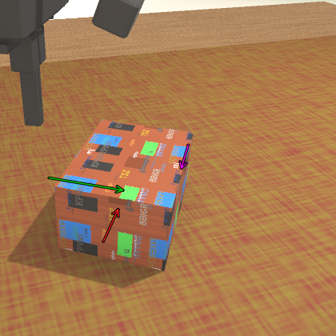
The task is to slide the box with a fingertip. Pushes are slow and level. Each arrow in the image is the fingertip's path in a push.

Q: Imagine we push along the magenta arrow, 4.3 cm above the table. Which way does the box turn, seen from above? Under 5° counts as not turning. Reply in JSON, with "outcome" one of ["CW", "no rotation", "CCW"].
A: {"outcome": "CW"}
